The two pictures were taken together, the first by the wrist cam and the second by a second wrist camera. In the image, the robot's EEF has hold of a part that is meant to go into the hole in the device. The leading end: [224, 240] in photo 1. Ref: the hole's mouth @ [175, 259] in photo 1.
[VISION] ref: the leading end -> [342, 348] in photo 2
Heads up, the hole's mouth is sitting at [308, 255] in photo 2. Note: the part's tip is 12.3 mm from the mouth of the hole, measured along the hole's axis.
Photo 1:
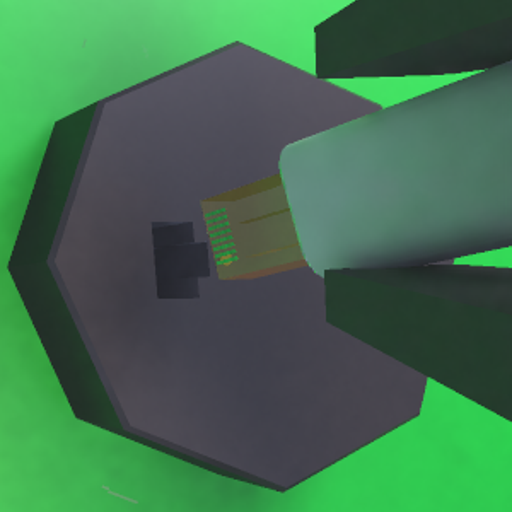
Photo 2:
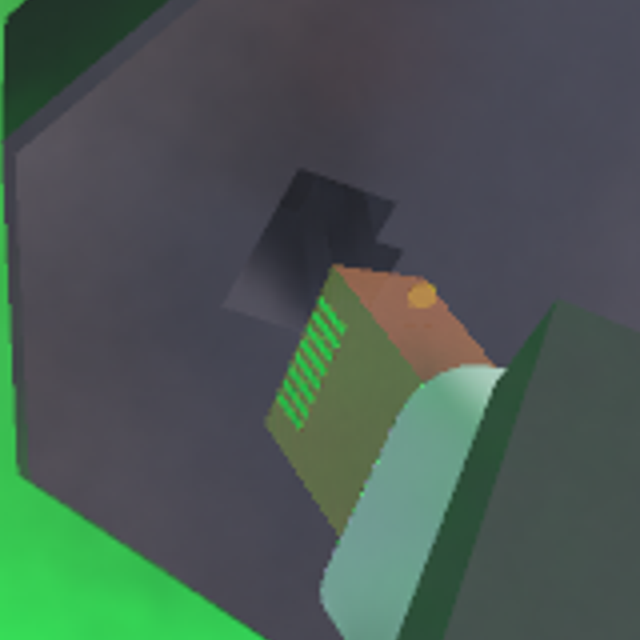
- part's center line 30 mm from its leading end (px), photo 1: [442, 176]
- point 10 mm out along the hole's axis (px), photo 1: [215, 255]
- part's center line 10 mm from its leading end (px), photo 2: [411, 443]
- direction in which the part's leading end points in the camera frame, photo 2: [-0.47, -0.57, 0.67]
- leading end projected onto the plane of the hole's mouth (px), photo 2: [322, 232]
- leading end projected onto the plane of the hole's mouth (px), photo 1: [174, 247]
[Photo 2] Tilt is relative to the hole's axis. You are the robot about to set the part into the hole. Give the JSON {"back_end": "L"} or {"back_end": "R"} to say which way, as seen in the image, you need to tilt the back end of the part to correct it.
{"back_end": "L"}
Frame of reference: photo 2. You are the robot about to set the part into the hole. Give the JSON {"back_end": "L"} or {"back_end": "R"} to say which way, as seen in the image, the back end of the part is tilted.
{"back_end": "R"}
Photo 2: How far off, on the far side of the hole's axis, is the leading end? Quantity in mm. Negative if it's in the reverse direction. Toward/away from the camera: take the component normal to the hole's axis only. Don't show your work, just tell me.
-1.7
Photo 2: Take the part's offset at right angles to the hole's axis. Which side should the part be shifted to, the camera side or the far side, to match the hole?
The far side, 1.7 mm.
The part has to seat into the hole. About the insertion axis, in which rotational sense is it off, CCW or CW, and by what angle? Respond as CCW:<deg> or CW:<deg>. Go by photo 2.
CCW:2
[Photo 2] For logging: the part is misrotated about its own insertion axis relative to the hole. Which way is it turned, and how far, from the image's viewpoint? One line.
counterclockwise 2 degrees
